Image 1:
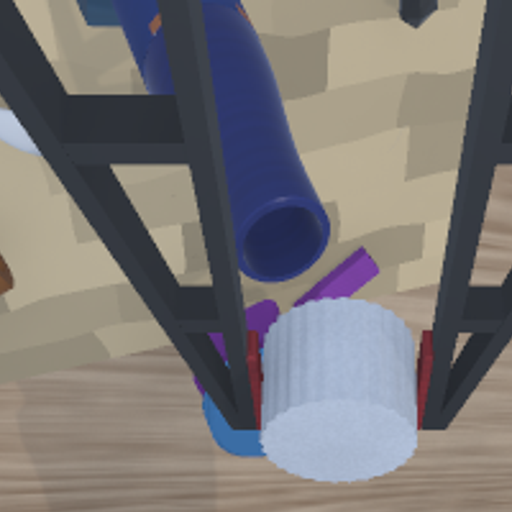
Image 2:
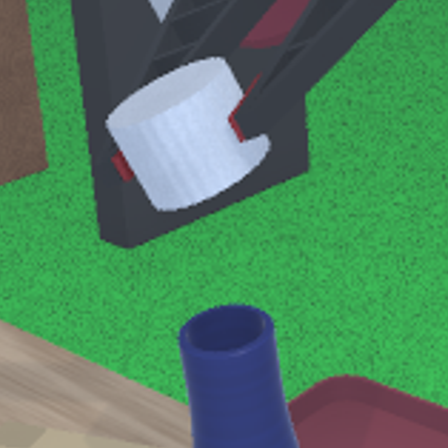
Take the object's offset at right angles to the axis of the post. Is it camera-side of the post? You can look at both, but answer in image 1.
Yes.

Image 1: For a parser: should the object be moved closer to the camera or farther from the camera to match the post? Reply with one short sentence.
It should be moved farther from the camera.

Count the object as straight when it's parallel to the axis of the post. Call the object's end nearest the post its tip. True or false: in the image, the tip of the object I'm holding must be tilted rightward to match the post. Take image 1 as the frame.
False
